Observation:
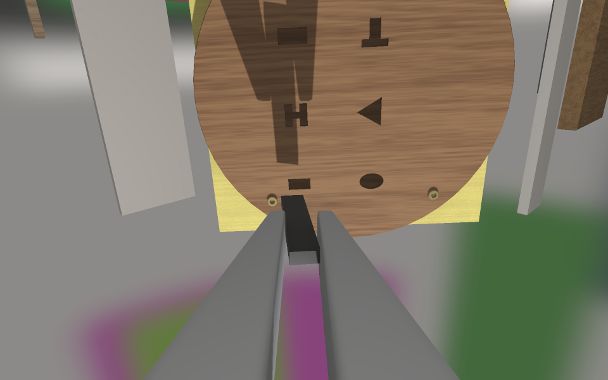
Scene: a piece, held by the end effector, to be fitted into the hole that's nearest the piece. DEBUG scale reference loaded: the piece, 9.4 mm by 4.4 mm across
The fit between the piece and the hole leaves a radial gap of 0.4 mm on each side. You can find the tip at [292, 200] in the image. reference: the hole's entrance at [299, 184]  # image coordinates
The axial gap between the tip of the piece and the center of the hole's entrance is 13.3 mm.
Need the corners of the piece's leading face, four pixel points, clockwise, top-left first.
[280, 195], [302, 194], [302, 204], [281, 205]

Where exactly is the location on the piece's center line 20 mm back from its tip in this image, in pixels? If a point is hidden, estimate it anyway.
[296, 219]

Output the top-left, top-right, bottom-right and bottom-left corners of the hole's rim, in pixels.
[288, 179], [310, 178], [310, 189], [288, 189]

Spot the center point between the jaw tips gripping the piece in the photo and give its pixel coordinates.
[301, 229]

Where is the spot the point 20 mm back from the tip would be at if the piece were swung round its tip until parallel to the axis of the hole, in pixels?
[290, 219]

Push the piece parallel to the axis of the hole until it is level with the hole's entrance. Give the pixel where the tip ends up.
[292, 189]

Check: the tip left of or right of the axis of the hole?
Left

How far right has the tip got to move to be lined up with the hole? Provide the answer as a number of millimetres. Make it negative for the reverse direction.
+2.9

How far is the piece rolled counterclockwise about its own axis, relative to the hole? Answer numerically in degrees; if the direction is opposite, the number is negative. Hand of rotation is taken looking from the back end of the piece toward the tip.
-2

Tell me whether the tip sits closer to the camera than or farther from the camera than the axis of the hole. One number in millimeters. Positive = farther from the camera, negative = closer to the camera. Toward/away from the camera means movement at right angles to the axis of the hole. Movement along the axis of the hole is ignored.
+2.9

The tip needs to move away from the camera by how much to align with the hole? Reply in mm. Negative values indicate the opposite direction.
-2.9
